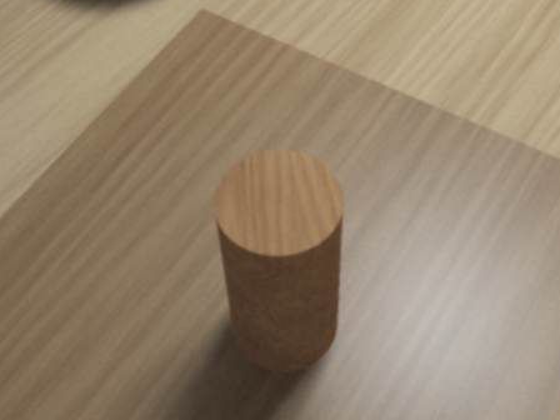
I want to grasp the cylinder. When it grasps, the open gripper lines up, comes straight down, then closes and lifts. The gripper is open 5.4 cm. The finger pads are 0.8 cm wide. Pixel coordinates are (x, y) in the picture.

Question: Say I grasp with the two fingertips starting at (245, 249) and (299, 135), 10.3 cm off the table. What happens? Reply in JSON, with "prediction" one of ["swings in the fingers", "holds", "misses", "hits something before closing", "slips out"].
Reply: {"prediction": "misses"}
